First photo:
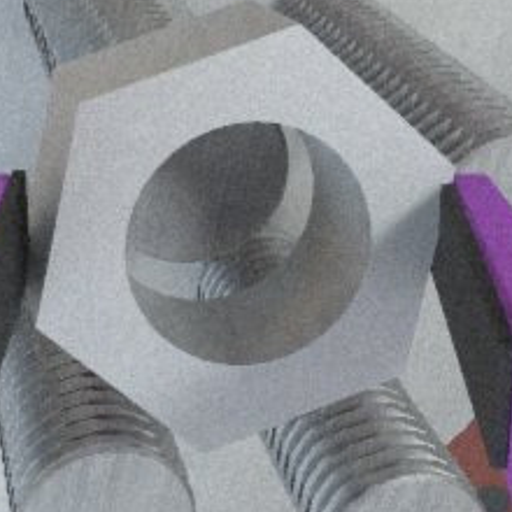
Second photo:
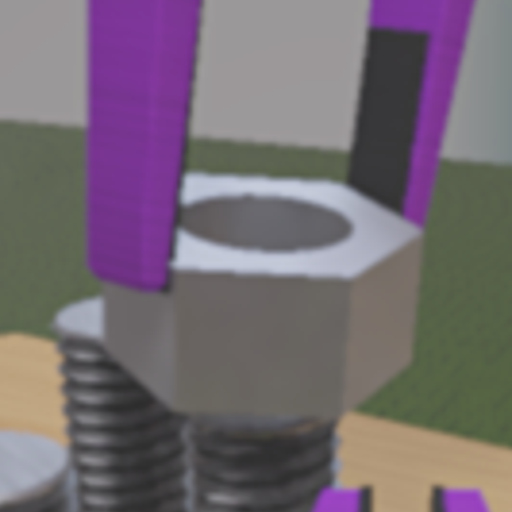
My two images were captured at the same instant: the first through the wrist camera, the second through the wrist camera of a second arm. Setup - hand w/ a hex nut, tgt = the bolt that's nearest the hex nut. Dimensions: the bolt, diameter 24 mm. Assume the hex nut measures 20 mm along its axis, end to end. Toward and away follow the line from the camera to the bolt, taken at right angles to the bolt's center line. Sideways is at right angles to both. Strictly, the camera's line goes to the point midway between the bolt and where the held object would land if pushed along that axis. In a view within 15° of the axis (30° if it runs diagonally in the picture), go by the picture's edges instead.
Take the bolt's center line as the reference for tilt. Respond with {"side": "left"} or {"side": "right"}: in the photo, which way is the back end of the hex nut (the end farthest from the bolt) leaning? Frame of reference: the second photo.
{"side": "right"}
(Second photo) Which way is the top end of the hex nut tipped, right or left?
It's tipped right.
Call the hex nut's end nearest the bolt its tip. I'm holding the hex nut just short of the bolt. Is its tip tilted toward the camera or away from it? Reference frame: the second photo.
Away from the camera.
